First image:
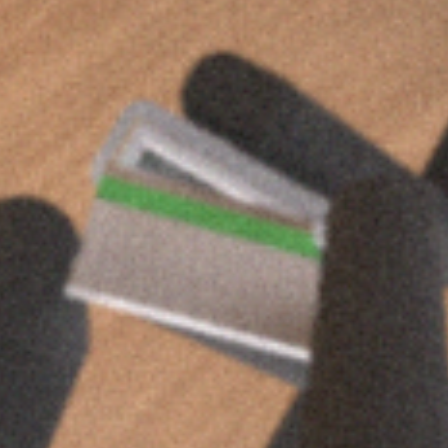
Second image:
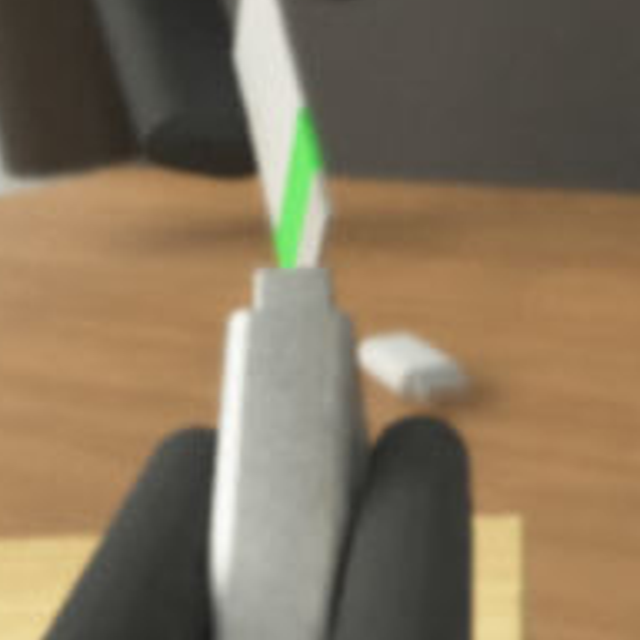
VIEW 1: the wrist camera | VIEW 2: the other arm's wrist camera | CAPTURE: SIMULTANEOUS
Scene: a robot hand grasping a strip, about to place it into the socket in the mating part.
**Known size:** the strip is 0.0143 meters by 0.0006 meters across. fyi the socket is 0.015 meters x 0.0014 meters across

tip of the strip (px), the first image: [208, 195]
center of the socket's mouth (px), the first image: [233, 207]
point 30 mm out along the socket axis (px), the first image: [233, 204]
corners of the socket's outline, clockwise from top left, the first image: [145, 145], [330, 251], [320, 268], [135, 162]
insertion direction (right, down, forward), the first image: [-0.12, 0.07, 0.99]
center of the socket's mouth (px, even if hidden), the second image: [311, 358]
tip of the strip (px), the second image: [315, 281]
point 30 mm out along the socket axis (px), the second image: [323, 66]
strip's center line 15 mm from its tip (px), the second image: [278, 126]
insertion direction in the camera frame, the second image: [0.05, 0.75, -0.66]
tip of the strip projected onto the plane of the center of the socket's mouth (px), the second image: [311, 375]
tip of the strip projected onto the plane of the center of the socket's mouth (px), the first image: [210, 196]
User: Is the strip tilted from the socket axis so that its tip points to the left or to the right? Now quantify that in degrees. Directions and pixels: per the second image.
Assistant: 13° right
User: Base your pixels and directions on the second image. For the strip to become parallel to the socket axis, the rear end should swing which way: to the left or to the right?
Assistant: right
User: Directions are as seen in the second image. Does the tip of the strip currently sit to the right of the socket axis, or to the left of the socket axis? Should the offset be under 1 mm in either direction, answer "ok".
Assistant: ok
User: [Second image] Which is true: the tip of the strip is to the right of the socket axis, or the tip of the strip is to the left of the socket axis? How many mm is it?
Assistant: 0.1 mm right
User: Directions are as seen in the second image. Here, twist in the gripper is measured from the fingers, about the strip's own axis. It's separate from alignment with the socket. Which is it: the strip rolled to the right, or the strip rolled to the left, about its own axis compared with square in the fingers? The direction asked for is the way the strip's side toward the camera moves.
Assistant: left
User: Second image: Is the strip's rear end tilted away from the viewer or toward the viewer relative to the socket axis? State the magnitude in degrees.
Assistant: 5° toward
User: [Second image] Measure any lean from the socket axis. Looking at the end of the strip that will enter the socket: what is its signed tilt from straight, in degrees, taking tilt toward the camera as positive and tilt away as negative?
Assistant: -5°
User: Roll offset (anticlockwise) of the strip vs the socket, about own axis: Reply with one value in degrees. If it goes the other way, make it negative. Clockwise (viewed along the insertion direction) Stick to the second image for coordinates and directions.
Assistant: 13
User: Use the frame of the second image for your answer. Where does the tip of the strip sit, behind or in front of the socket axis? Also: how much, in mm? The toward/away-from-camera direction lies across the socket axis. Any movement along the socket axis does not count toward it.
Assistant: 1.8 mm behind
